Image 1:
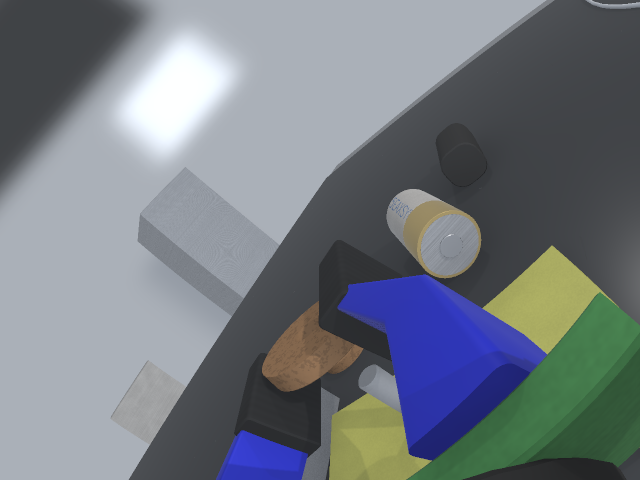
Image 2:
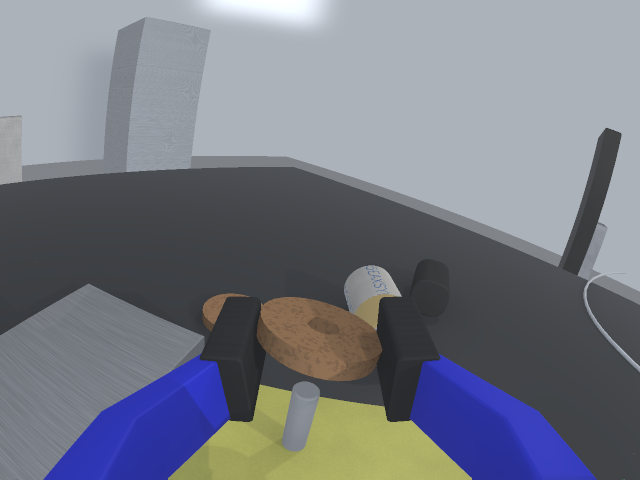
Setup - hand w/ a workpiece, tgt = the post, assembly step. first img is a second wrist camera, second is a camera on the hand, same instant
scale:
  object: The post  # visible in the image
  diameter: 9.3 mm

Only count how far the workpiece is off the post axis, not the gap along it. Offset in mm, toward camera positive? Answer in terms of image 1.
-1 mm
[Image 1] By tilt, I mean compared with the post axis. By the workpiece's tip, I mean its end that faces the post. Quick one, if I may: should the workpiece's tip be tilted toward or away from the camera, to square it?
Away
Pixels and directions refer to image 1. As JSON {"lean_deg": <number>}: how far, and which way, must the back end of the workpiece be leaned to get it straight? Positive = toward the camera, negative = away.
{"lean_deg": 4}
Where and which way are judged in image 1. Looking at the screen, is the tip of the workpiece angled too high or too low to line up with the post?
Too low
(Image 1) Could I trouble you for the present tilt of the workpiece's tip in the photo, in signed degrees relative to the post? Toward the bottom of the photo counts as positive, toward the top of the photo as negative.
+10°
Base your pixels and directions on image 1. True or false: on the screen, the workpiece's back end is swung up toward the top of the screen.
True
